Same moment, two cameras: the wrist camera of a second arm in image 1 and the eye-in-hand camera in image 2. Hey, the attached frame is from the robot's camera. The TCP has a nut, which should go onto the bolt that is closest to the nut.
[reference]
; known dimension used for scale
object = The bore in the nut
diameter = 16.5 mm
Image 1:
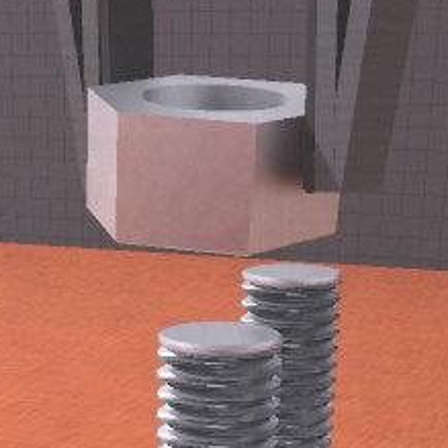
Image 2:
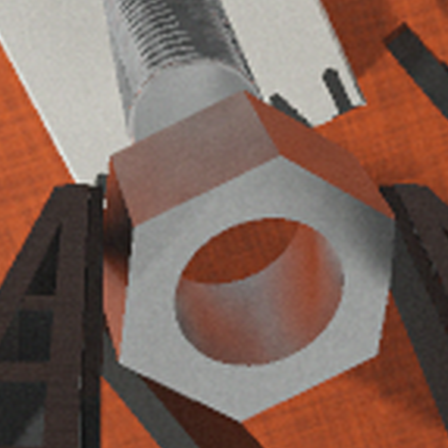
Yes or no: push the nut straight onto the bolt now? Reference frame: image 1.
No. Swing the nut's back end 7° further from the camera, pivoting on its leading end. Shift the nut 1.7 mm to the right and 4.1 mm further from the camera. Then push it straight on.
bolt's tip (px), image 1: (220, 333)
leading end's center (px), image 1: (208, 221)
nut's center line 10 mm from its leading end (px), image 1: (213, 131)
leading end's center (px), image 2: (224, 216)
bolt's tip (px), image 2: (197, 124)
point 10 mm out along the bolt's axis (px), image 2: (209, 163)
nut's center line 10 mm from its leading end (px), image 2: (250, 271)
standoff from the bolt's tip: 13.7 mm
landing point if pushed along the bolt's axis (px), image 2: (207, 159)
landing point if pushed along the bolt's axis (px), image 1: (206, 339)
